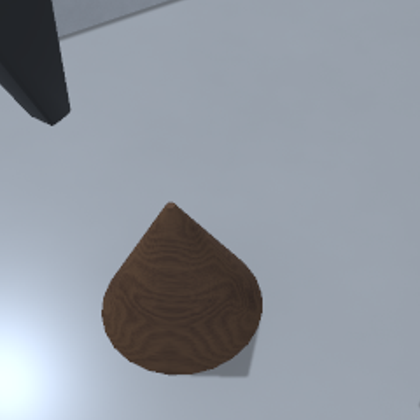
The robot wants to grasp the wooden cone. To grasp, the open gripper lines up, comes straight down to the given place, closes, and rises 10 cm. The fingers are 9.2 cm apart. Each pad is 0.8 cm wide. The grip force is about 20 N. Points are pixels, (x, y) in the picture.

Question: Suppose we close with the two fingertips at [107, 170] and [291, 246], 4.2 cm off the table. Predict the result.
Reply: The fingers miss it, and close on air.
